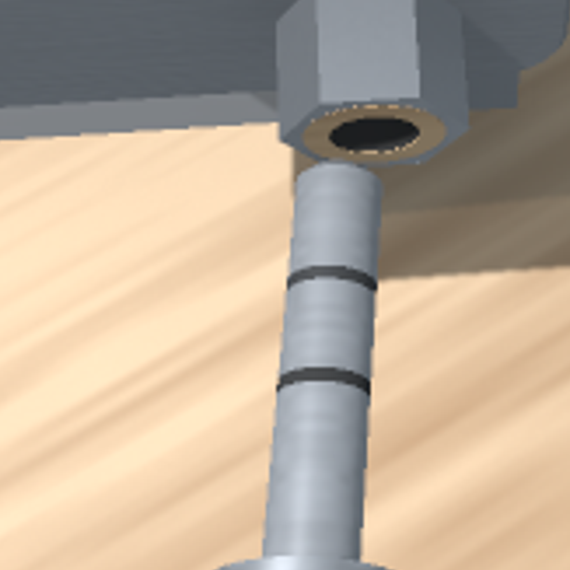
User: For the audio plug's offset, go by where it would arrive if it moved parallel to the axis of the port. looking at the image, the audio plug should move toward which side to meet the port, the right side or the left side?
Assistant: the right side
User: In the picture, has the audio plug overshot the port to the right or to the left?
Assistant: It has overshot to the left.
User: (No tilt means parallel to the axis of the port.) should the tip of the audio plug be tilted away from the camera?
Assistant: no
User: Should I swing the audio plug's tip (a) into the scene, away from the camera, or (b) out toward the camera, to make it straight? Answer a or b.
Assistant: b
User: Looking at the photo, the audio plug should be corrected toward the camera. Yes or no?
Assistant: Yes
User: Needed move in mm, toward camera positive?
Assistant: 2.6 mm
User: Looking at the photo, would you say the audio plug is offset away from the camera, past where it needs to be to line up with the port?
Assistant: Yes
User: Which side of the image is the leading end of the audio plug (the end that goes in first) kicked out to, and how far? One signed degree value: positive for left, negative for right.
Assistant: -6°
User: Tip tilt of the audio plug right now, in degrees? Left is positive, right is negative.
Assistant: -6°
